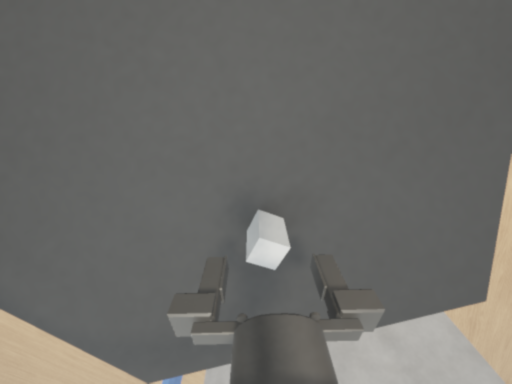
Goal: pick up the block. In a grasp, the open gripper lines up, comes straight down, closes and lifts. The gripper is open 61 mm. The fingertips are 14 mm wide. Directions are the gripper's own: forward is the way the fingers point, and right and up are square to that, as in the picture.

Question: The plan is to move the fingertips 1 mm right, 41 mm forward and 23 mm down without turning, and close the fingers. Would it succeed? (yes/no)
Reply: yes

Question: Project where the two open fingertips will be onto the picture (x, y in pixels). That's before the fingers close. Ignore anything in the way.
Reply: [235, 245] and [297, 244]

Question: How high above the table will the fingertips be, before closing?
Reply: 33 mm
